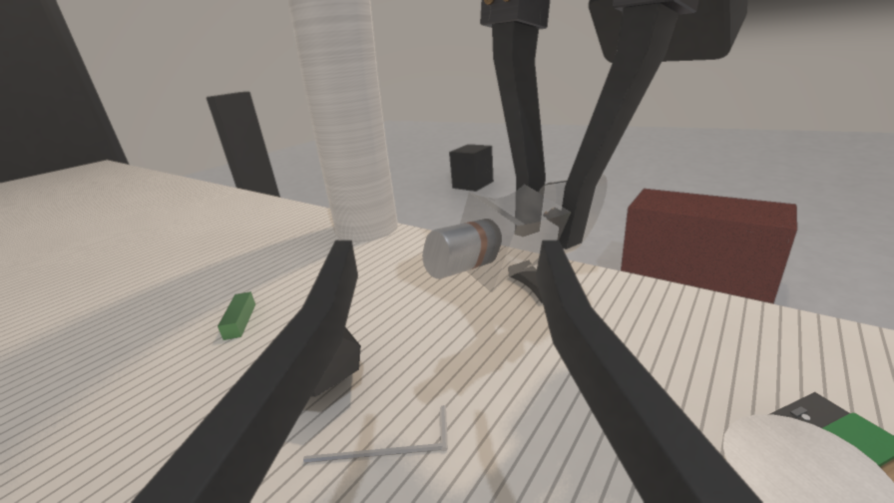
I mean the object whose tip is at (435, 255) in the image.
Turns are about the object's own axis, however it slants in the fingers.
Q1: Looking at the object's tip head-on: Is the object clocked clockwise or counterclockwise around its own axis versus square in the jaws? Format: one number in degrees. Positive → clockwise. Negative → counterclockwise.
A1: 17

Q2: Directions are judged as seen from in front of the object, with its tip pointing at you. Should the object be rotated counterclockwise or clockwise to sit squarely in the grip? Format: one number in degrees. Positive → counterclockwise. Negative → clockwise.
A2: 17
